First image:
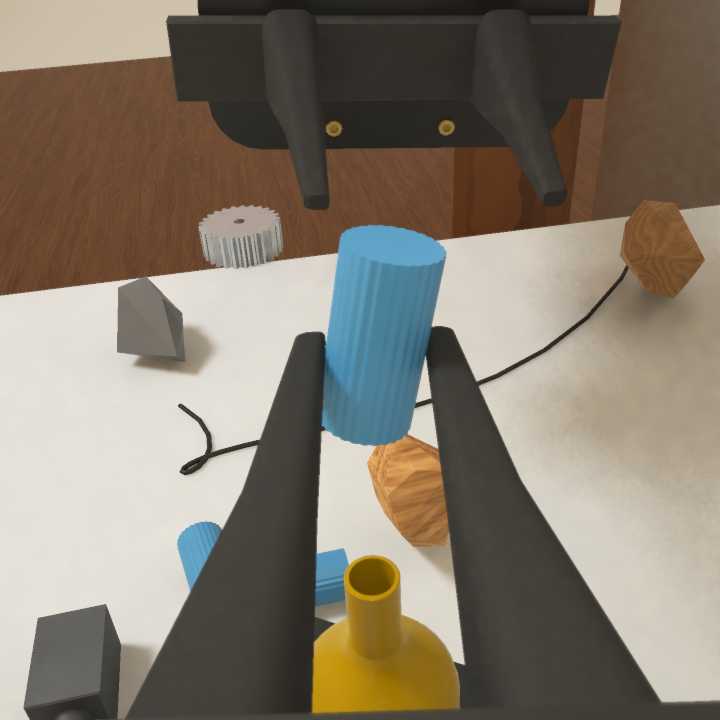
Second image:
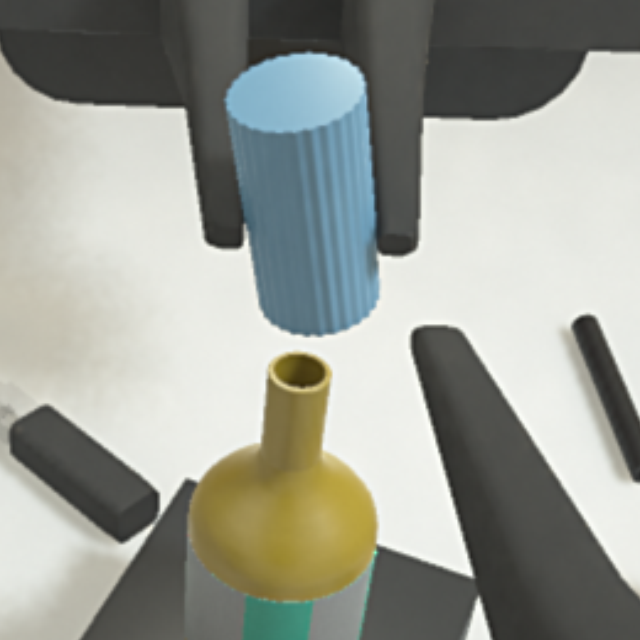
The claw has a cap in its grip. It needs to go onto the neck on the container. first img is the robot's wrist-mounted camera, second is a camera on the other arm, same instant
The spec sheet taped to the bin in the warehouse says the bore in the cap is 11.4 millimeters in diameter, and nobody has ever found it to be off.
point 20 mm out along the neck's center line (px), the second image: (311,265)

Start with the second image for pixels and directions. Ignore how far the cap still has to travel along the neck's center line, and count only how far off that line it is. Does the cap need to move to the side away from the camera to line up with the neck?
Yes

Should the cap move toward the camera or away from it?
away

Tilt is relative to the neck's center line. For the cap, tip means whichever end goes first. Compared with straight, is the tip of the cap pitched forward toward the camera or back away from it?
The tip is pitched back away from the camera.

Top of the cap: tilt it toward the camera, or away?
Away
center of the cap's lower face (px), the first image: (364,417)
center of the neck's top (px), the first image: (372,576)
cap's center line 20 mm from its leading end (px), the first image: (381,314)
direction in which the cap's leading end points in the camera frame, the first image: [-0.13, 0.86, 0.49]
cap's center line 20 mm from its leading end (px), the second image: (304,174)

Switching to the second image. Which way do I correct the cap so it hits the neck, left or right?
left

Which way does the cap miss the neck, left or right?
right
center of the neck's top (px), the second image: (299,370)
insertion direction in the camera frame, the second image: [-0.01, 0.75, 0.66]
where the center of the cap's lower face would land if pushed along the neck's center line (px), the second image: (302,430)
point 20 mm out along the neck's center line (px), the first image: (367,494)

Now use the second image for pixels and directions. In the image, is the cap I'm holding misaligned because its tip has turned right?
Yes

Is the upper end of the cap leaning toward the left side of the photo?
Yes
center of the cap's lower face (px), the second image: (319,295)
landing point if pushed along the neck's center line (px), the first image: (369,519)
